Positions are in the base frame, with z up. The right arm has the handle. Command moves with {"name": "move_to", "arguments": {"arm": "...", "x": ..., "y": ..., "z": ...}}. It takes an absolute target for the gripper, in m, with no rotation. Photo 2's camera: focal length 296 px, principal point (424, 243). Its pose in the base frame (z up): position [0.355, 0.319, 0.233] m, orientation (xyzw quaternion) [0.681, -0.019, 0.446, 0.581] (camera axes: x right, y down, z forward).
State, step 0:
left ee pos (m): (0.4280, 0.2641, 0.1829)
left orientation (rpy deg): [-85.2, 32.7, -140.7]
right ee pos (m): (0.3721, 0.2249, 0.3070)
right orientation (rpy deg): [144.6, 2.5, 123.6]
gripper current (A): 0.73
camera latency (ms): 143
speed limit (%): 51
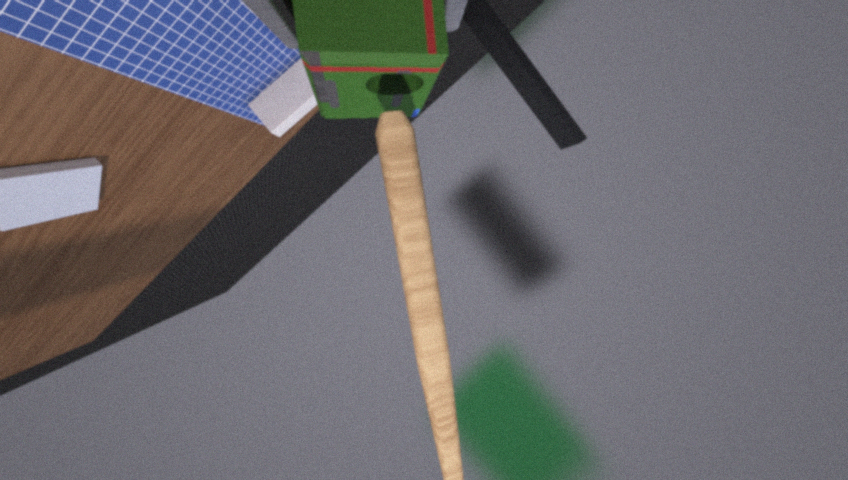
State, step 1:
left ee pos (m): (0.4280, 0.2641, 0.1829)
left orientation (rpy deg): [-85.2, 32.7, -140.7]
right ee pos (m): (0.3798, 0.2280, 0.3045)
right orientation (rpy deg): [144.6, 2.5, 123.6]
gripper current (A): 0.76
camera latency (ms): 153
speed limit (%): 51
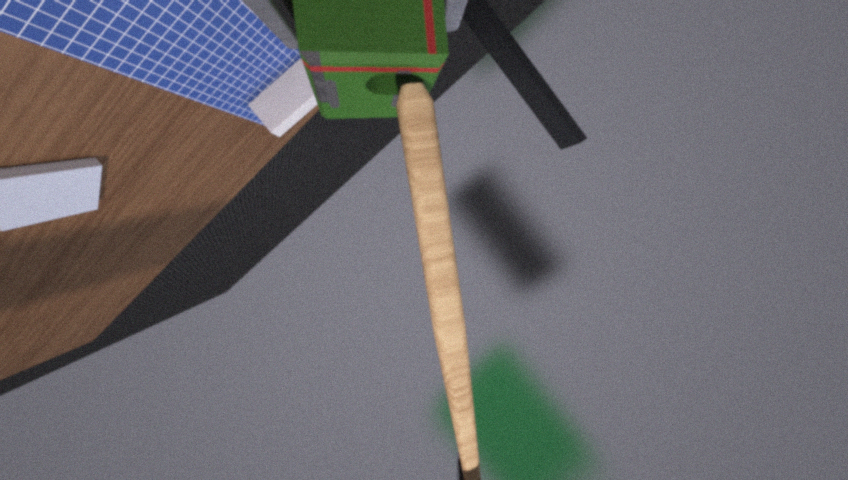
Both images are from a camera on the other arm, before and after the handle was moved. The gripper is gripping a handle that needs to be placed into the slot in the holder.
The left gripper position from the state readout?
(0.4280, 0.2641, 0.1829)

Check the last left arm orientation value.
[-85.2, 32.7, -140.7]
